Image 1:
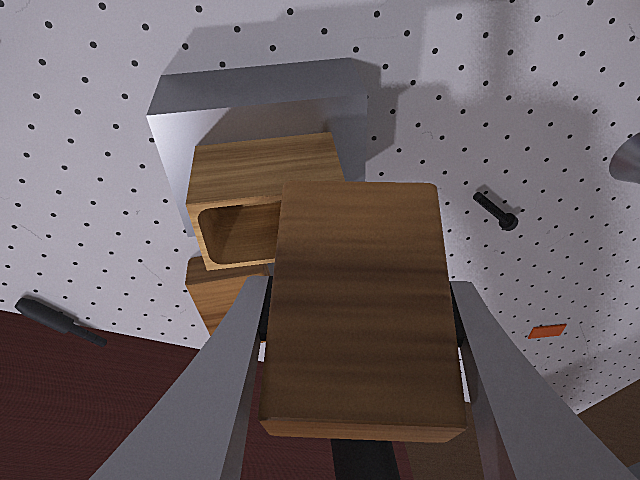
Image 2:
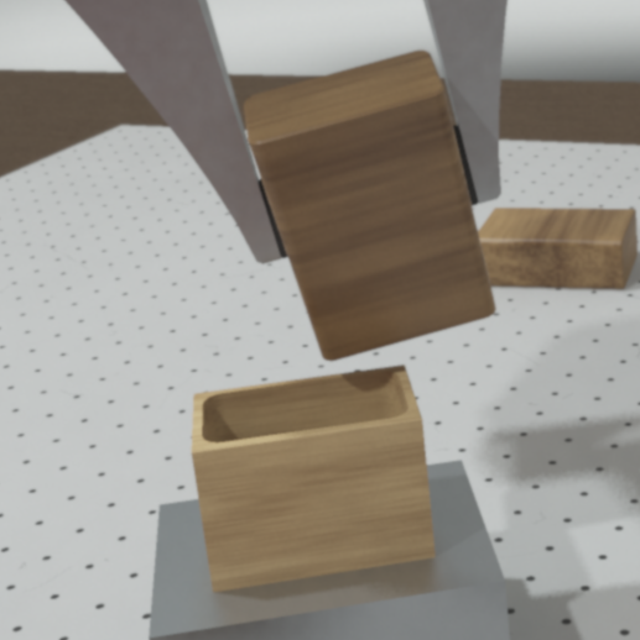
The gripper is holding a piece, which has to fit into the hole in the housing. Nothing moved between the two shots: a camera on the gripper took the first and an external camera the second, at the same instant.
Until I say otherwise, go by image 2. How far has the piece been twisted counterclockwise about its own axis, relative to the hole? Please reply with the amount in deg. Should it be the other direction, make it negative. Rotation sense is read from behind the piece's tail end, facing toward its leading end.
-0.8

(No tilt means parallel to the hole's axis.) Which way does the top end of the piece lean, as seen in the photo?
Left

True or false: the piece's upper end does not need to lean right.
false

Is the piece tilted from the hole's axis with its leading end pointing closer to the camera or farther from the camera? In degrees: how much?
15.5° farther

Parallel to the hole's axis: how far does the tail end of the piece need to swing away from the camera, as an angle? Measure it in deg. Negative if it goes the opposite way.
+15.5

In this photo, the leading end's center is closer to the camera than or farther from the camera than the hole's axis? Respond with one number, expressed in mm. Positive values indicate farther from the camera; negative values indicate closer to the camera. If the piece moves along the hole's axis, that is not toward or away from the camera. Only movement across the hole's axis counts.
+21.7

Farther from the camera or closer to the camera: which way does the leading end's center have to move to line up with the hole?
closer

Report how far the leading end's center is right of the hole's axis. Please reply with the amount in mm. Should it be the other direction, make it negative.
+29.9

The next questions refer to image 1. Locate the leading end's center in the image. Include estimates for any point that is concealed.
[357, 204]

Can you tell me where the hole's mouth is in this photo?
[272, 231]

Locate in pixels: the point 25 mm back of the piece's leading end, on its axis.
[358, 269]

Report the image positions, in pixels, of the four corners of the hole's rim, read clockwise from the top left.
[194, 209], [339, 193], [341, 250], [211, 266]

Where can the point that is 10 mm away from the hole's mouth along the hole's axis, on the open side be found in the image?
[273, 249]

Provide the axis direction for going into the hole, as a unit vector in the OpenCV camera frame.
[-0.12, -0.67, 0.73]

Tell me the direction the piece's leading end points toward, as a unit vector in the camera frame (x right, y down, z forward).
[0.04, -0.85, 0.53]

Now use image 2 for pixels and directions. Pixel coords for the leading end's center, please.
[404, 313]

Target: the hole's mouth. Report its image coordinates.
[303, 405]

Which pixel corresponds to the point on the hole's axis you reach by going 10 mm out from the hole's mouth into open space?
[299, 371]

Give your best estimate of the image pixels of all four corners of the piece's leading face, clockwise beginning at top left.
[316, 310], [478, 265], [496, 315], [325, 363]

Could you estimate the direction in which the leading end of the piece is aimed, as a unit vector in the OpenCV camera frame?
[0.20, 0.80, 0.57]

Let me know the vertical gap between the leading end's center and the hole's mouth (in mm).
14.2

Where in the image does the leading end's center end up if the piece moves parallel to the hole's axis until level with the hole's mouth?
[408, 359]

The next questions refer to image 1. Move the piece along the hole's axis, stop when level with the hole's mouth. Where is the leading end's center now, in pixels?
[350, 180]

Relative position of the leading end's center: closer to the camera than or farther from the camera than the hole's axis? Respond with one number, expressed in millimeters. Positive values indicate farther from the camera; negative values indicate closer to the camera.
-17.8

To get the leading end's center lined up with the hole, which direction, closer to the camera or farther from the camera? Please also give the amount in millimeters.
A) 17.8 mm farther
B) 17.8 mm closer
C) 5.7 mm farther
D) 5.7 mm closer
A
